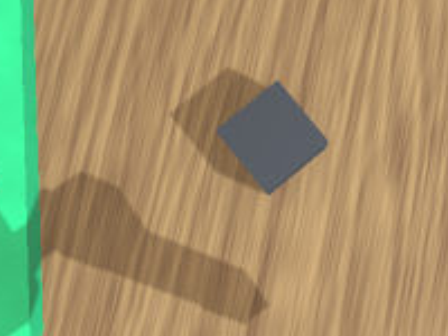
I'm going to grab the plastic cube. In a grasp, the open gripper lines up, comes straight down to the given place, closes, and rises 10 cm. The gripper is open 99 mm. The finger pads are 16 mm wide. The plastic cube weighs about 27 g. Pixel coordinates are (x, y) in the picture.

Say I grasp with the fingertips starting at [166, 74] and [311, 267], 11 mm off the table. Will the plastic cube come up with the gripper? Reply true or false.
true
